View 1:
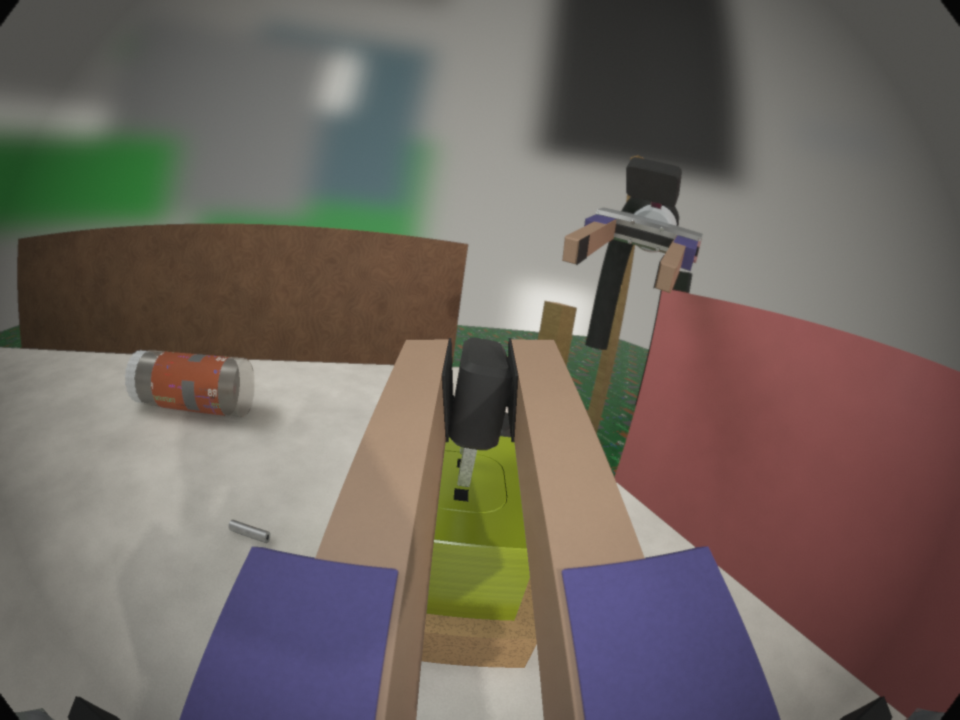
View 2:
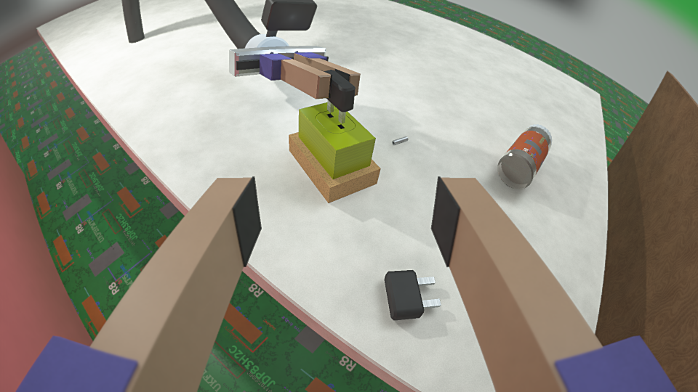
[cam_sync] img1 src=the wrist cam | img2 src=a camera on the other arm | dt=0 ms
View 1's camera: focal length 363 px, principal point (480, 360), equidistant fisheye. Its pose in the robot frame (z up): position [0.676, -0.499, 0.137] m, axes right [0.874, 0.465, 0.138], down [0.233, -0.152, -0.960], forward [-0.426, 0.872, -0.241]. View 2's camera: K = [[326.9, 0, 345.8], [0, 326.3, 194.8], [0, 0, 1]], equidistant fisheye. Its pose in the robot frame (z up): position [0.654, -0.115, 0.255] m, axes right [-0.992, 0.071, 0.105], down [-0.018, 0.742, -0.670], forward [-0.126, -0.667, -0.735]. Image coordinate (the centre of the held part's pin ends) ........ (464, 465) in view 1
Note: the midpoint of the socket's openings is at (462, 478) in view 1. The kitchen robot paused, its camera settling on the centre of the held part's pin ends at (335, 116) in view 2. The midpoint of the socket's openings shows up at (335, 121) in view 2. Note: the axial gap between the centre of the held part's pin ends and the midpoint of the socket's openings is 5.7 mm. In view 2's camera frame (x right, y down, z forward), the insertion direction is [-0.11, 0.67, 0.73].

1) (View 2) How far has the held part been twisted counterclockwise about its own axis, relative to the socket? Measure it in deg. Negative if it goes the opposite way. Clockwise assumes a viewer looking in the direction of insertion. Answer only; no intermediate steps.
0

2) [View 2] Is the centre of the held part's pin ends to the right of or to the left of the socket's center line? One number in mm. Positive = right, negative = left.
-0.1

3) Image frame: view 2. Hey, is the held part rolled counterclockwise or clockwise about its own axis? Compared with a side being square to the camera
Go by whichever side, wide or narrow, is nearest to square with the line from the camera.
counterclockwise

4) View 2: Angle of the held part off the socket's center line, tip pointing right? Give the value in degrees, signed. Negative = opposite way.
2

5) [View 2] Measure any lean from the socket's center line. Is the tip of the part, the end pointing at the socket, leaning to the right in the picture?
Yes

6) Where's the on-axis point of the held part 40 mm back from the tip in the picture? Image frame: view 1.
(484, 363)

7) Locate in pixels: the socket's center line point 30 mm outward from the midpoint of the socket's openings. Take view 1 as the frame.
(472, 405)

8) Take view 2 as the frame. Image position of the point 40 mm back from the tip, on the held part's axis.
(337, 82)

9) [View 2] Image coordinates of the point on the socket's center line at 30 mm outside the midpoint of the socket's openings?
(338, 96)

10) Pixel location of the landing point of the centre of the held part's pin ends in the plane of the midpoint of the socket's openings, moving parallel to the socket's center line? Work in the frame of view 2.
(335, 120)

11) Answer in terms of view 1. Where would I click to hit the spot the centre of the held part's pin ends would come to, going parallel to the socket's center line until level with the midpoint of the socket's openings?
(462, 478)
